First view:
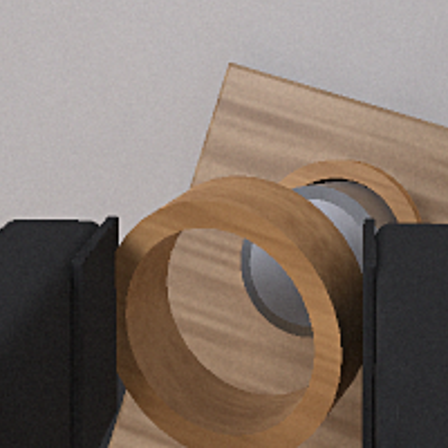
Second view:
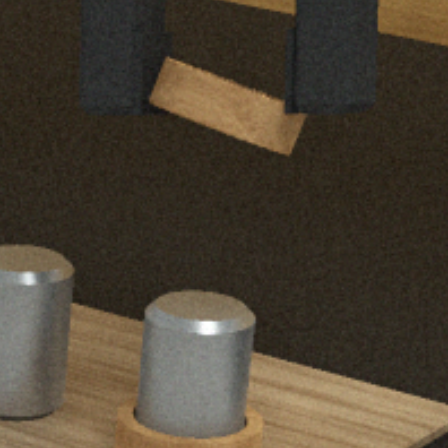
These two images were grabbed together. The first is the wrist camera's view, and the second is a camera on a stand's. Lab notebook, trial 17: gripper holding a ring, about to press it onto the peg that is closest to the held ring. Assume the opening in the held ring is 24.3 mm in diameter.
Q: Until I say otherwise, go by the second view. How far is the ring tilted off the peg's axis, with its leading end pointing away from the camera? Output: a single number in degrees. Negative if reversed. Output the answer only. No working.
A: -14
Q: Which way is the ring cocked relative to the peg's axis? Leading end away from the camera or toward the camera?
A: toward
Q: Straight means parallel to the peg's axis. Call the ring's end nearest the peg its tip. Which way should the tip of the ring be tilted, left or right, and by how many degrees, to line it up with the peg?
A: Right, 17 degrees
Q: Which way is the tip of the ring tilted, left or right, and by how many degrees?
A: Left, 17 degrees
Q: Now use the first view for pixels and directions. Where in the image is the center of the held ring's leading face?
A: [253, 298]
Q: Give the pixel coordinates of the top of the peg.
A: [309, 261]
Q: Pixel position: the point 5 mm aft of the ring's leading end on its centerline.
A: [234, 315]
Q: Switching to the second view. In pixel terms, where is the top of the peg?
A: [200, 305]
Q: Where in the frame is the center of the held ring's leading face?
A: [218, 128]
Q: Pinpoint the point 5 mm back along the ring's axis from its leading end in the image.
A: [228, 104]
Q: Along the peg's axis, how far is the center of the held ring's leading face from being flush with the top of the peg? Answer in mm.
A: 38 mm
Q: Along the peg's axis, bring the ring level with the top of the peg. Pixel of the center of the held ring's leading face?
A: [201, 304]
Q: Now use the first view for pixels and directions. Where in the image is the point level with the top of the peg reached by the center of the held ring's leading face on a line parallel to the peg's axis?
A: [309, 267]
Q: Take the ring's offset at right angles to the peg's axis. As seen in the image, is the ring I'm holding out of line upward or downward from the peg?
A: downward
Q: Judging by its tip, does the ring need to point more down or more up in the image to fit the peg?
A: down
